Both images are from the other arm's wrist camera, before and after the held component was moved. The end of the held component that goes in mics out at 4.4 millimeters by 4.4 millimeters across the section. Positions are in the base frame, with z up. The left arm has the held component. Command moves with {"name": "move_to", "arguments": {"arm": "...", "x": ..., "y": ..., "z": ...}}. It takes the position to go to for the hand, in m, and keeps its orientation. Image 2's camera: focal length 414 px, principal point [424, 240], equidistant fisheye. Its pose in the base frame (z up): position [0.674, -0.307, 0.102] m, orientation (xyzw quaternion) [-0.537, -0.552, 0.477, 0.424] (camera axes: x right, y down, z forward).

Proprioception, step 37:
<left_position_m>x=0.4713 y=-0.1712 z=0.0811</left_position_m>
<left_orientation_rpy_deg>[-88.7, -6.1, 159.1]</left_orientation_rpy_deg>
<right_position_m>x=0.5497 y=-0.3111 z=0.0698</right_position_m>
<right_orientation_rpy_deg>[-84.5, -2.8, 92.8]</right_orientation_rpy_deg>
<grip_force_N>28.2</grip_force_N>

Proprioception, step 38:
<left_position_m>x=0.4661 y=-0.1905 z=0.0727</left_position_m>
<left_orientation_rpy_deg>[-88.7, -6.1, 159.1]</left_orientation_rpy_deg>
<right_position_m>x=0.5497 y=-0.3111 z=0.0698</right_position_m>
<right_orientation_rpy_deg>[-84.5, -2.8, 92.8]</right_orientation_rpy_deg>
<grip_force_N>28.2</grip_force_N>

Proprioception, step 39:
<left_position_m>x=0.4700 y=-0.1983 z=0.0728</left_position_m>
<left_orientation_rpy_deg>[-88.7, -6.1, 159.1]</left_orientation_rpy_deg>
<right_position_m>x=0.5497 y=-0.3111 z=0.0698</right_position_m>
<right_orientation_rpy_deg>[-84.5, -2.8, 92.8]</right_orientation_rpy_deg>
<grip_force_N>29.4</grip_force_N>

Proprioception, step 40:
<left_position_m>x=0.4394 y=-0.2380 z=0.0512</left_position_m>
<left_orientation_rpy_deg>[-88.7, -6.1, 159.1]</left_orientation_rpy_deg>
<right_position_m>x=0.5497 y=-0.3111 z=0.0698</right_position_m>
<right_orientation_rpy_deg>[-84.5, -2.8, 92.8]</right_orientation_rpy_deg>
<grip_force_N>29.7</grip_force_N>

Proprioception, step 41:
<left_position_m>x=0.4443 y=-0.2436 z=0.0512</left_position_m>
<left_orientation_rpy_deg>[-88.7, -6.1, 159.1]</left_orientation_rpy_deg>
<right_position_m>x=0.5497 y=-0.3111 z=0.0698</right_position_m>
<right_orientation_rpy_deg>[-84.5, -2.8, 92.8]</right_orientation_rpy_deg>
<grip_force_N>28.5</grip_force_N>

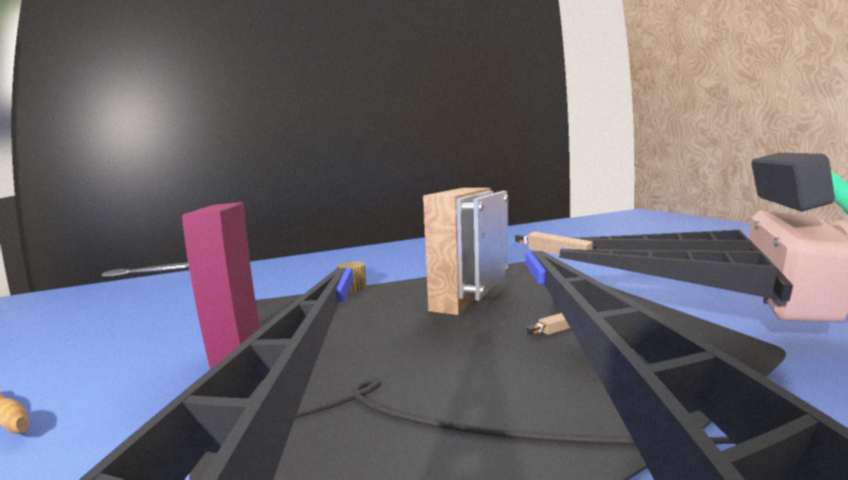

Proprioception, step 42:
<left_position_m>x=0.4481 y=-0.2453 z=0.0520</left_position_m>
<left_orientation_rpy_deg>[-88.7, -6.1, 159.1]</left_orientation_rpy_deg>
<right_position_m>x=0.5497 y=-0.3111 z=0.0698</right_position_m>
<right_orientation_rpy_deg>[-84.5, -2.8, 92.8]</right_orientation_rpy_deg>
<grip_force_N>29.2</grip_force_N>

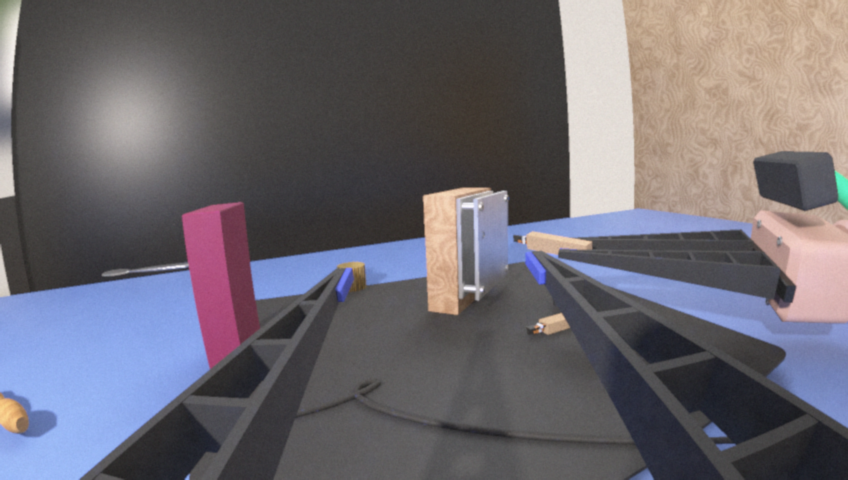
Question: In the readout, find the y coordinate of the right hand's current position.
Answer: -0.3111 m

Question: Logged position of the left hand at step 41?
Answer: x=0.4443 y=-0.2436 z=0.0512
